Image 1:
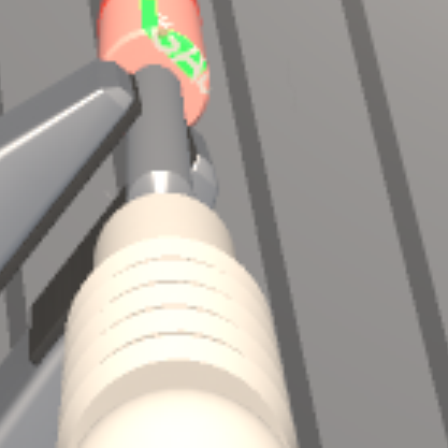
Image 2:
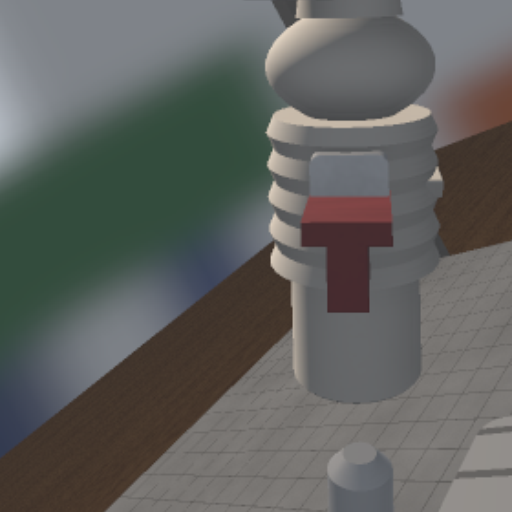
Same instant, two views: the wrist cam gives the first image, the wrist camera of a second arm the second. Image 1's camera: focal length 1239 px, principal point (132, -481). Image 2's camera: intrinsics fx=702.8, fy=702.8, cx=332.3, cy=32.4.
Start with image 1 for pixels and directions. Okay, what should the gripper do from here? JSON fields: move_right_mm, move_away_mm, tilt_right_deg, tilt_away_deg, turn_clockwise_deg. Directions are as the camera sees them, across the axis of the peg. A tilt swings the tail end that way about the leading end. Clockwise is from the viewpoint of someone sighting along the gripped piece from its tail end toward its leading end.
{"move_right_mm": 0.0, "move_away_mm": 0.0, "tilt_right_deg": 0, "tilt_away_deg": 0, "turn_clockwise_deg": 0}
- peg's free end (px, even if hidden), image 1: (161, 213)
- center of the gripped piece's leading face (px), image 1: (164, 264)
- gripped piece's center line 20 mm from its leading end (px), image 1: (173, 405)
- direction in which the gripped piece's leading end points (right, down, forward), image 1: [-0.01, 0.04, 1.00]
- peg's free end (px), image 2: (359, 452)
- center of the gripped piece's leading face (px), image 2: (357, 368)
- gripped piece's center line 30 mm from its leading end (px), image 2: (350, 90)
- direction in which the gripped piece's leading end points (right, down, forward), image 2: [0.03, 1.00, 0.06]
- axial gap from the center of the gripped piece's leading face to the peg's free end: 9.4 mm
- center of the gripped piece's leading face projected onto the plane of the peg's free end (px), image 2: (359, 452)
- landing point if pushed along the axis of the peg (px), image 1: (161, 213)
